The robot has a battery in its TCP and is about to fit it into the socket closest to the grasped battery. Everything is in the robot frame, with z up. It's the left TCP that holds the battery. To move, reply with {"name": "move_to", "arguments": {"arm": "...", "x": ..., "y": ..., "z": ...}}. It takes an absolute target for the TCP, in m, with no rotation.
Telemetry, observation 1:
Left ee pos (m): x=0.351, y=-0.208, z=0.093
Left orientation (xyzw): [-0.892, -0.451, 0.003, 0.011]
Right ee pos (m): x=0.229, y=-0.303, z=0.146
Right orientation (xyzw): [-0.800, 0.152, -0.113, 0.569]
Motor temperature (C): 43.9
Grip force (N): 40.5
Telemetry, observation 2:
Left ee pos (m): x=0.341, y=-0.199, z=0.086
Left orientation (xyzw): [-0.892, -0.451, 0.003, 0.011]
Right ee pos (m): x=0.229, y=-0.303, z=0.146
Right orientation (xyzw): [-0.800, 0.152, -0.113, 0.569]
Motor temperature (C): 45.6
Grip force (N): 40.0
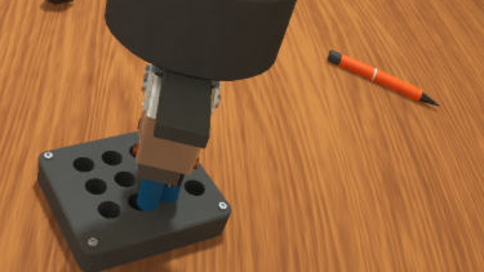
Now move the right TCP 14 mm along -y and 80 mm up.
{"name": "move_to", "arguments": {"arm": "right", "x": 0.229, "y": -0.317, "z": 0.226}}

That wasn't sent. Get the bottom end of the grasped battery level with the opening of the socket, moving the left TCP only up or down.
{"name": "move_to", "arguments": {"arm": "left", "x": 0.341, "y": -0.199, "z": 0.086}}

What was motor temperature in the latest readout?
45.6 C

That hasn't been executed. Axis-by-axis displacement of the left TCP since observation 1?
x=-0.010, y=0.009, z=-0.007
